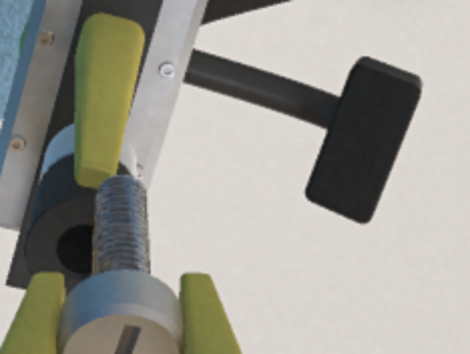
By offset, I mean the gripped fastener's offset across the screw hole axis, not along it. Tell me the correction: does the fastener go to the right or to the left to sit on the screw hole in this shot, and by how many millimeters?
To the left, 7.0 millimeters
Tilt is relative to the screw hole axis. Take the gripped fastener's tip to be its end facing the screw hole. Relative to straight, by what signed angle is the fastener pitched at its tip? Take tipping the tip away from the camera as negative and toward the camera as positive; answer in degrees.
+11°
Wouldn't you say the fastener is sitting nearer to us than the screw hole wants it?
Yes
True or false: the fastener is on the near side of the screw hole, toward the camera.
True
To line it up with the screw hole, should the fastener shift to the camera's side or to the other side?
the other side
